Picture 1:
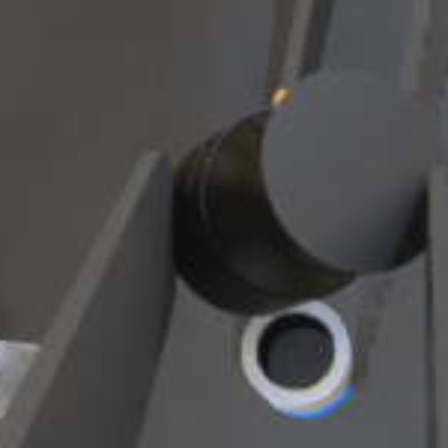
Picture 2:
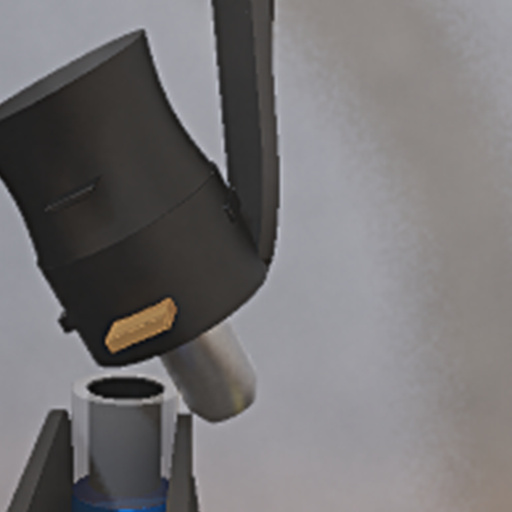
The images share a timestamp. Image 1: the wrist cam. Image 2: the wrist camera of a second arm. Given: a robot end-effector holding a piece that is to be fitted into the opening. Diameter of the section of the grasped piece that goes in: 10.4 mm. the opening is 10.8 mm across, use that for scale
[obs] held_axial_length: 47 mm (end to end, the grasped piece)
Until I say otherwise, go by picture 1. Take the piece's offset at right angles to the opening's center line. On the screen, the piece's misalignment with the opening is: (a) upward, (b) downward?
(a) upward
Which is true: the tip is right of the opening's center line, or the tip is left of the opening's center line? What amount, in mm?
Left, 12.7 mm
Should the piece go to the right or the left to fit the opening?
It should go to the right.
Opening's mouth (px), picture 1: x=295, y=350
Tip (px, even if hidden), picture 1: x=208, y=245
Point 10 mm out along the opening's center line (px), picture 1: x=290, y=341
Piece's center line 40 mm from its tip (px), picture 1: x=332, y=182
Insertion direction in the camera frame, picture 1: [0.01, 0.23, 0.97]
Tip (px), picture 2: x=231, y=406
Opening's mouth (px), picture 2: x=125, y=387
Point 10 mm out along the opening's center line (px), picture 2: x=126, y=319
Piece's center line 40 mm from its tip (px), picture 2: x=81, y=133
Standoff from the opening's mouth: 2.1 mm
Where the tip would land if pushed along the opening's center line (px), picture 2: x=230, y=420
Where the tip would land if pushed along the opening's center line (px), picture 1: x=210, y=247
